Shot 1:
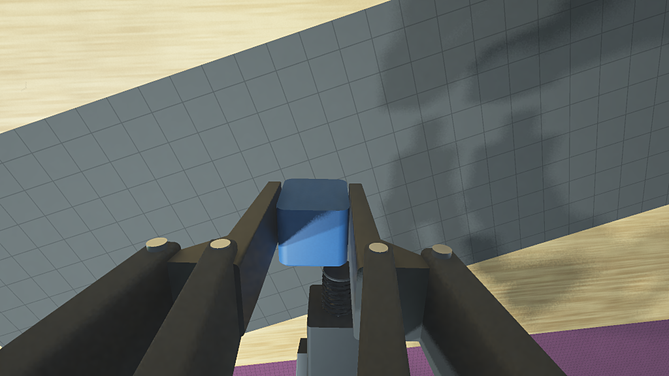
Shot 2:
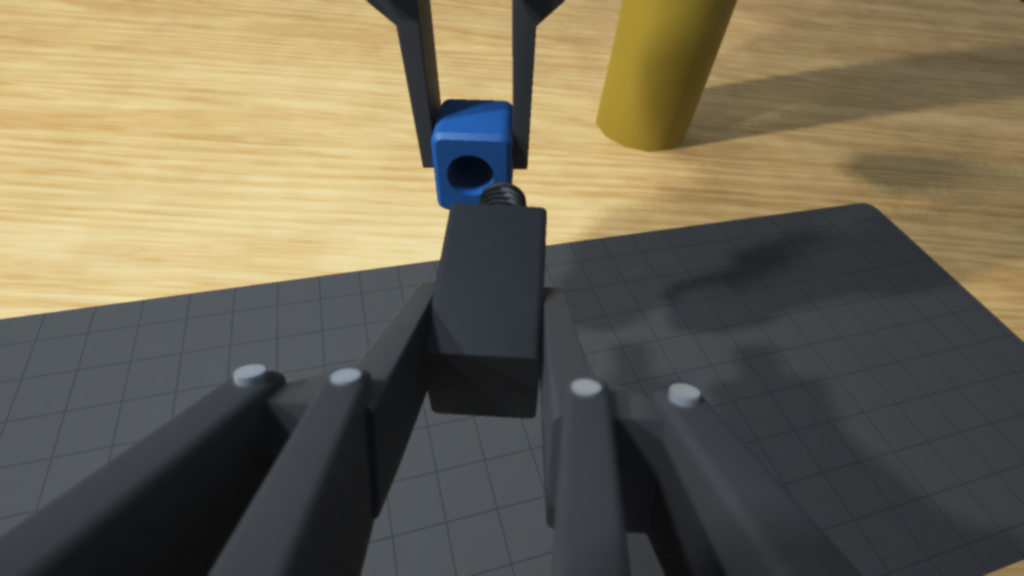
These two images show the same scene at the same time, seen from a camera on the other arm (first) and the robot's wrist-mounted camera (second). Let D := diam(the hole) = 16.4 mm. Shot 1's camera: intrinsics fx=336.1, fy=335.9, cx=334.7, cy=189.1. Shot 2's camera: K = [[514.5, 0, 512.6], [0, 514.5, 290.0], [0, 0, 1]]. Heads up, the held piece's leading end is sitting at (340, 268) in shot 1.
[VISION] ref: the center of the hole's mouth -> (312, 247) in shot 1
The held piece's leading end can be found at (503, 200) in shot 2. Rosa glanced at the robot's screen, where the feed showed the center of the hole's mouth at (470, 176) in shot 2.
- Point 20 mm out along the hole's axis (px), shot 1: (312, 285)
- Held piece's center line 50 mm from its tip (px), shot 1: (335, 350)
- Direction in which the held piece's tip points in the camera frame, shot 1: [0.04, -0.92, -0.40]
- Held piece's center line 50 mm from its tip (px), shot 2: (490, 316)
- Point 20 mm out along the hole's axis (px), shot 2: (464, 211)
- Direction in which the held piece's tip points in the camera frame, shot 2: [0.06, -0.73, 0.68]
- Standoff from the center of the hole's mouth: 11.8 mm
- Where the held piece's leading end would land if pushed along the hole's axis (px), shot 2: (505, 180)
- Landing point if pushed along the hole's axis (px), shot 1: (340, 246)

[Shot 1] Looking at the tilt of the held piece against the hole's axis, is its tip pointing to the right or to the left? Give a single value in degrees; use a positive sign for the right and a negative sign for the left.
+1

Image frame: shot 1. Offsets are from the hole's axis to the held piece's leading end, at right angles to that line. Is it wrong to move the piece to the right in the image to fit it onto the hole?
Yes

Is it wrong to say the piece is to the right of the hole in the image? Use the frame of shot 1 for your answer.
No

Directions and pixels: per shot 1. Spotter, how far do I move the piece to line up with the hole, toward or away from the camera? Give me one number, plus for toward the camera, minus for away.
+1.1 mm

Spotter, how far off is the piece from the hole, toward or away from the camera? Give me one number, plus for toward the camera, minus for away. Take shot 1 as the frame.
-1.1 mm

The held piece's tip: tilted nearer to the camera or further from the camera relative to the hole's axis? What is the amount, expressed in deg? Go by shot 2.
Nearer, 1°
